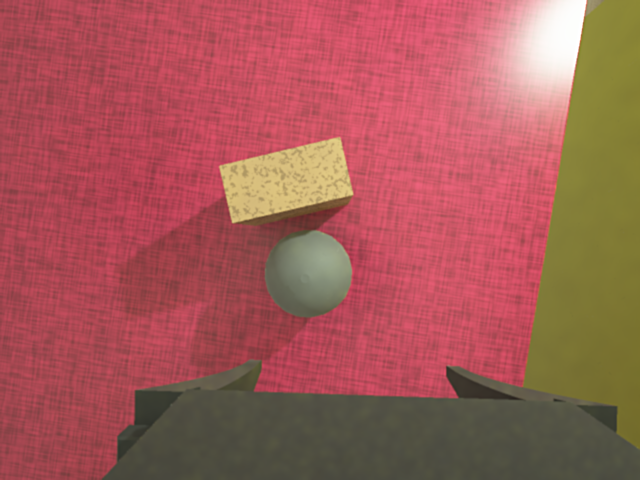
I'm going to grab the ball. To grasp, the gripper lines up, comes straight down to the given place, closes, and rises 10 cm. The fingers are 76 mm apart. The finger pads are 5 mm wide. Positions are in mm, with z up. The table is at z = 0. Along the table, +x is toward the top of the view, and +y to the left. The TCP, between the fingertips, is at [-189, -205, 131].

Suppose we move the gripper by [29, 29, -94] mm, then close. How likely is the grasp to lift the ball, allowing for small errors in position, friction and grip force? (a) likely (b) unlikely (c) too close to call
a
